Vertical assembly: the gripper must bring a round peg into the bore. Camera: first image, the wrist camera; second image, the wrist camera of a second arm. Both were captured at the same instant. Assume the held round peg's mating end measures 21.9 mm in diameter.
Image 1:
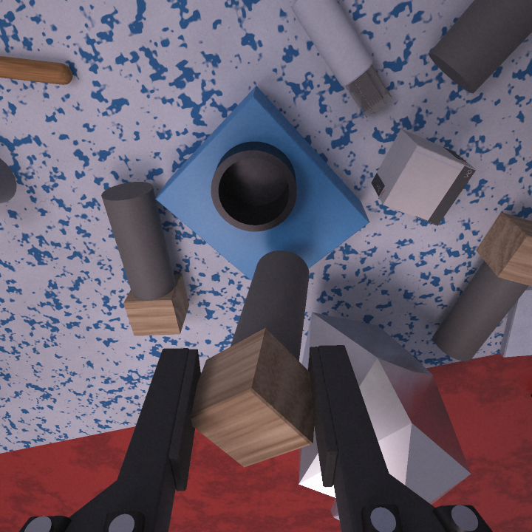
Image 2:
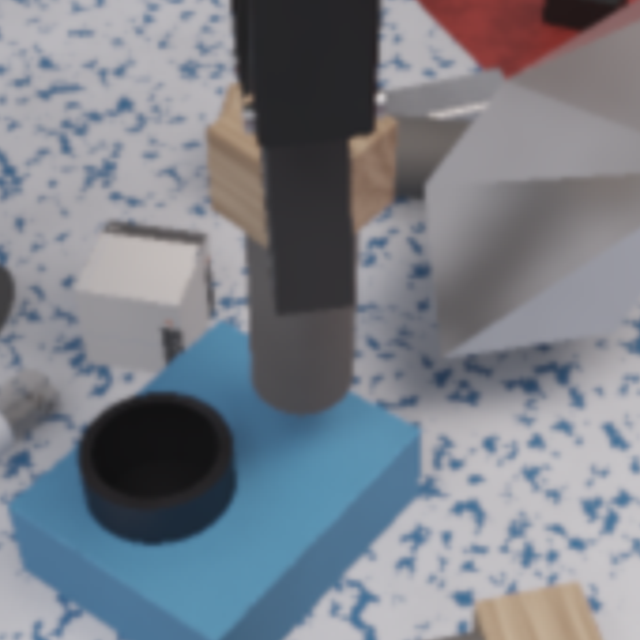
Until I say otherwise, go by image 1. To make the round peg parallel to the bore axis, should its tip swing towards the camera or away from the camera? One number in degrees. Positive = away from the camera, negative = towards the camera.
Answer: 1
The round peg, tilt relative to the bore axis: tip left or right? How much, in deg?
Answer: 7 degrees right
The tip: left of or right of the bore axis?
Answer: right
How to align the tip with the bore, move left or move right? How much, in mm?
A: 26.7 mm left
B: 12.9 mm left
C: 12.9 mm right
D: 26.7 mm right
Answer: B
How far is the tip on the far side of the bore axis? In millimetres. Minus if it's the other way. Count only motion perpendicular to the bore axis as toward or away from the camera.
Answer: 31.8
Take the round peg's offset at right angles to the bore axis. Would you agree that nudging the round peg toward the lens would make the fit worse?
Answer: No
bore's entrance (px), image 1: (253,193)
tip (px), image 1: (282,273)
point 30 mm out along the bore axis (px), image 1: (248,229)
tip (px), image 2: (302,372)
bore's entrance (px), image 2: (155,448)
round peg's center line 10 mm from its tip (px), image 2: (302,343)
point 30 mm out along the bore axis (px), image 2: (140,346)
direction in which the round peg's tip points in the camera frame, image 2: [-0.02, 0.61, 0.79]
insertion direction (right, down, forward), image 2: [0.02, 0.70, 0.71]
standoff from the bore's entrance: 5.3 mm
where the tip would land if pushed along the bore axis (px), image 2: (303,389)
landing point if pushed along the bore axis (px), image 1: (282,266)
